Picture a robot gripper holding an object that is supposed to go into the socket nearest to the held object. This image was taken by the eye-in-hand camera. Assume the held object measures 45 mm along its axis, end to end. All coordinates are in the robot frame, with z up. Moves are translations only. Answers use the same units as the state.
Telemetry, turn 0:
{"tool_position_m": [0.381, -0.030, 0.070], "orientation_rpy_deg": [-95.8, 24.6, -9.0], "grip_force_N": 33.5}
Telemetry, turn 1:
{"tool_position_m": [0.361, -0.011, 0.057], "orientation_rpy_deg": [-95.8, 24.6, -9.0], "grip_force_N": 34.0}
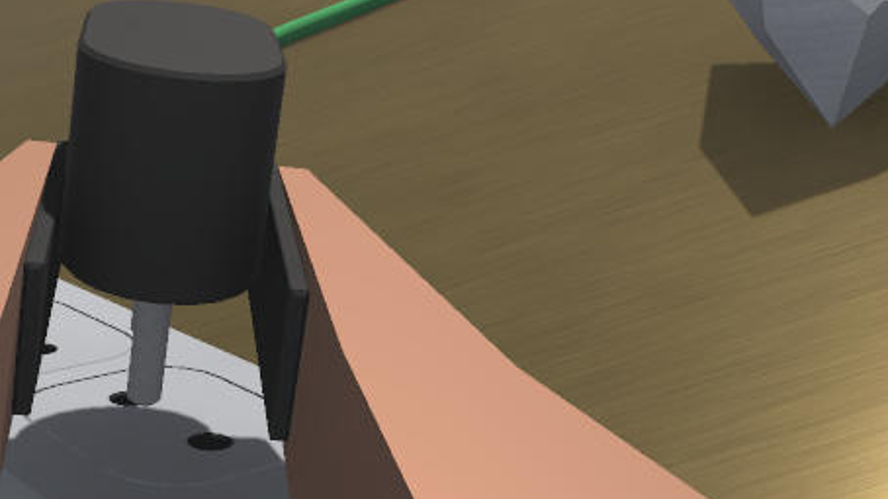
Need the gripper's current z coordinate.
0.057 m
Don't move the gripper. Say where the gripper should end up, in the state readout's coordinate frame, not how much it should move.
[0.361, -0.011, 0.057]
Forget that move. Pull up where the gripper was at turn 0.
[0.381, -0.030, 0.070]
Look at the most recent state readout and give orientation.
[-95.8, 24.6, -9.0]
